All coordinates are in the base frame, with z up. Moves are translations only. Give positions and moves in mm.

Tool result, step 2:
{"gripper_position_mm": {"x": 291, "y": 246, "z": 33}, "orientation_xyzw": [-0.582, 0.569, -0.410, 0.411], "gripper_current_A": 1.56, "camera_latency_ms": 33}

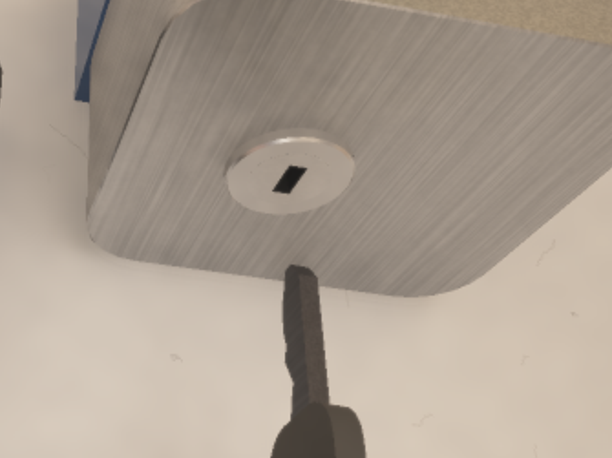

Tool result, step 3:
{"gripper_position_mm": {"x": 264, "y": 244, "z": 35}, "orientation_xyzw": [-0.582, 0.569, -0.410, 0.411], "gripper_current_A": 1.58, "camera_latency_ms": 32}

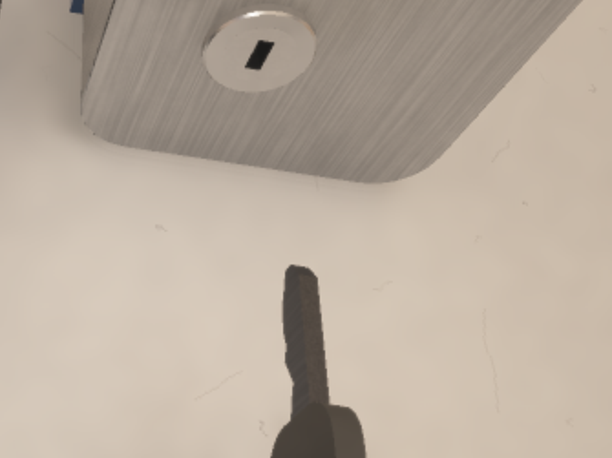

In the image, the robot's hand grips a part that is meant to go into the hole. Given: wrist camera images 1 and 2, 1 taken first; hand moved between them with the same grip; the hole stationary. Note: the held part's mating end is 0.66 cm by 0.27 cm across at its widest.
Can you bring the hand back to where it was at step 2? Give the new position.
{"x": 291, "y": 246, "z": 33}

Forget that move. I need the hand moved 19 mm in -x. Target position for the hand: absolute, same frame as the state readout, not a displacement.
{"x": 245, "y": 244, "z": 35}
